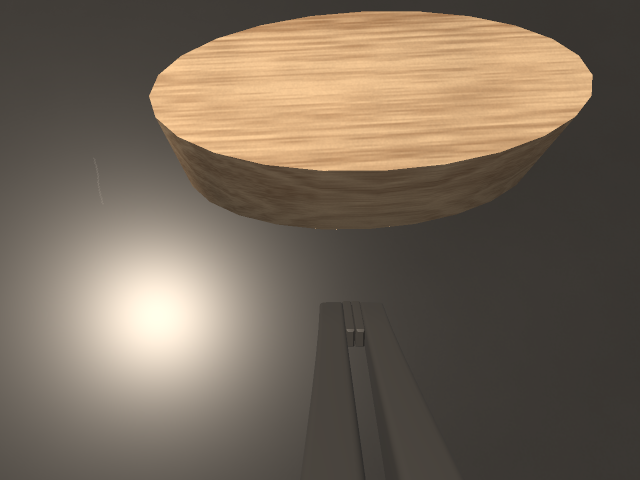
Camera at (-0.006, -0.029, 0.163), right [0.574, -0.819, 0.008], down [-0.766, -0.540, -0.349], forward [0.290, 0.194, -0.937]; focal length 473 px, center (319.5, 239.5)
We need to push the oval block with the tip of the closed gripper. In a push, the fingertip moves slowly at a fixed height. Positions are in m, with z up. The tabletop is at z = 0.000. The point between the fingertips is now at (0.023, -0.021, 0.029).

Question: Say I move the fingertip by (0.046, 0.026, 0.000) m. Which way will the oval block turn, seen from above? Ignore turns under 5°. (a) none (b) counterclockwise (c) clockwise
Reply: a

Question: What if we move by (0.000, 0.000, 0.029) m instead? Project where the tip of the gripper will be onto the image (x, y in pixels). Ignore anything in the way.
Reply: (358, 280)

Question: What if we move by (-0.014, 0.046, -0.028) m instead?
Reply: (214, 282)

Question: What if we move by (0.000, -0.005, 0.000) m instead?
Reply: (364, 317)

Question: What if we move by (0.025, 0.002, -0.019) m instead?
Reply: (383, 258)

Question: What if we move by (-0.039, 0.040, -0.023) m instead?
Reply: (175, 351)

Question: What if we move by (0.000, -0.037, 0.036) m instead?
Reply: (515, 374)

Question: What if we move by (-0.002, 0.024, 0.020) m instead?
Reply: (273, 242)
